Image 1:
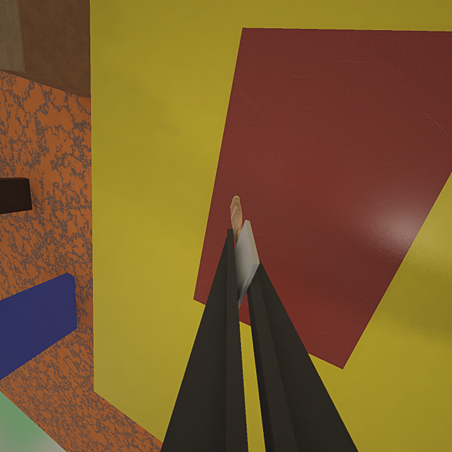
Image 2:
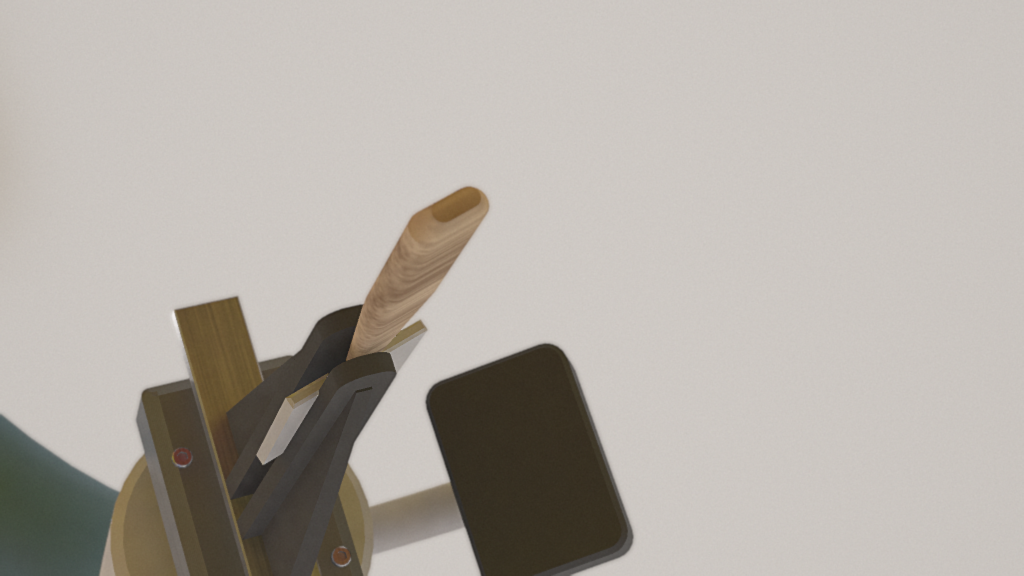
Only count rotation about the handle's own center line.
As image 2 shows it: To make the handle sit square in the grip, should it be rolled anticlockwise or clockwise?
clockwise
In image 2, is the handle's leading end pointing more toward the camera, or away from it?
toward
